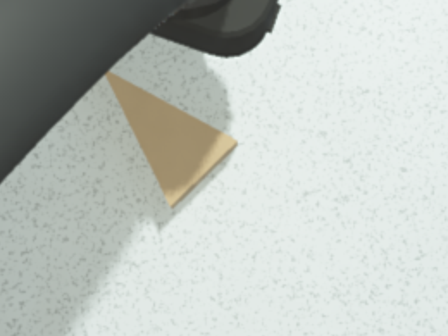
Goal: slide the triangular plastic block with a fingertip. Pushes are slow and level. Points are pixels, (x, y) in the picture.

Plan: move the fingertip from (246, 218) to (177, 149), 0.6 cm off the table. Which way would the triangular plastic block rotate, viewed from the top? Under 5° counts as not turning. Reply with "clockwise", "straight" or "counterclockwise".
straight
